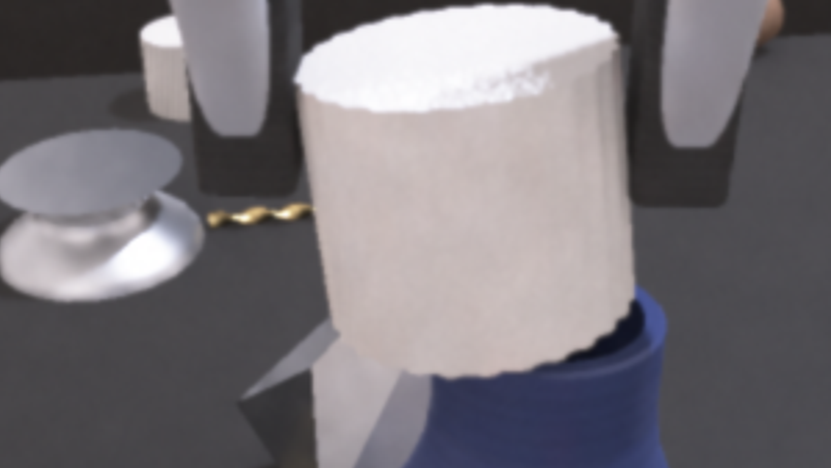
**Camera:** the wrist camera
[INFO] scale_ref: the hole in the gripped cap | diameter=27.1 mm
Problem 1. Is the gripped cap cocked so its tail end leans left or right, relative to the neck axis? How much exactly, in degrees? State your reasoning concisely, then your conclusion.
Leading end at (482, 296)
20 mm back along its center line: (463, 122)
If it were straight, that would be at (488, 121)
The difference has a component of 24.7 px left
At about 9.91 px/mm, that's 24.7 / 9.91 = 2.5 mm
Its tail end leans asin(2.5 / 20) = 7° that way, so its leading end points right
Answer: 7° left
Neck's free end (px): (549, 312)
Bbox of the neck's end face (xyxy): [436, 261, 661, 372]
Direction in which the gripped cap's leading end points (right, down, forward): [0.11, 0.94, 0.31]
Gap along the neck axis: 2.2 mm
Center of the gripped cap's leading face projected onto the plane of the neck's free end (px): (482, 313)
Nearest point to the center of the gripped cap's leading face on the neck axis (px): (550, 295)
